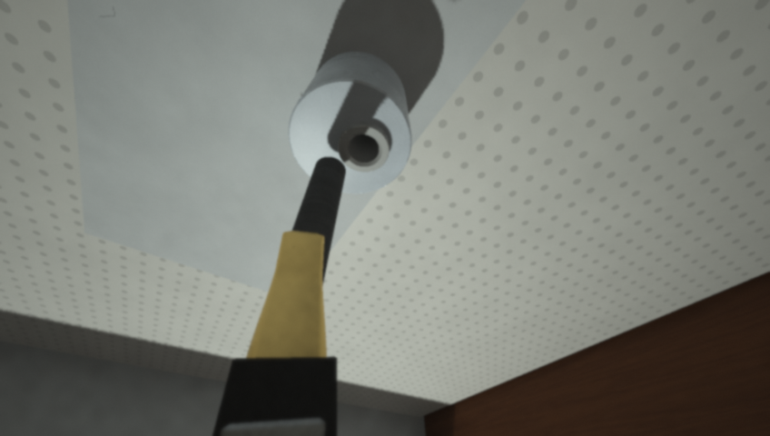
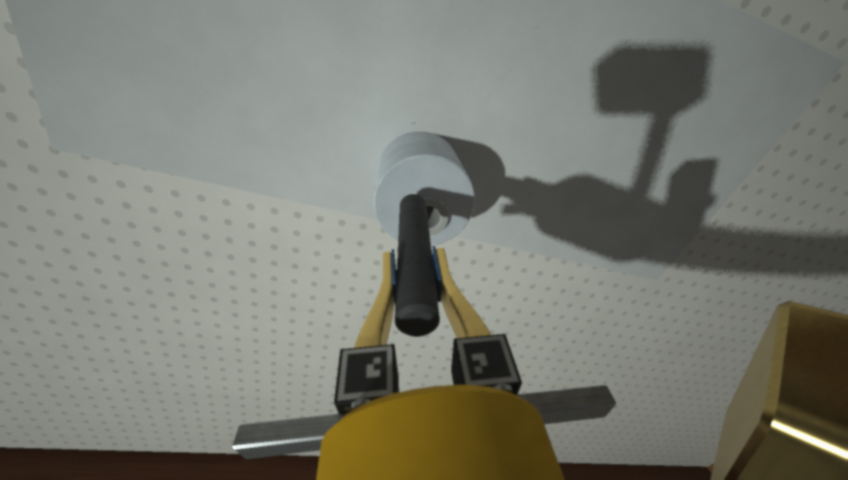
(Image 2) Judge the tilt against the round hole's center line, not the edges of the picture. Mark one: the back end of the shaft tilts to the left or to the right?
left

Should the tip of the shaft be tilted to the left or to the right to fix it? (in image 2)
The tip should be tilted to the left.

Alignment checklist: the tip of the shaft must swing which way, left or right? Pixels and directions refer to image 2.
left

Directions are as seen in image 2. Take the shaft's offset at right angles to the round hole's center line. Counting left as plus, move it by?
-8.2 mm

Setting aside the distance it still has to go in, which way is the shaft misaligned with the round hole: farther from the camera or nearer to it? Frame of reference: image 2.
Nearer
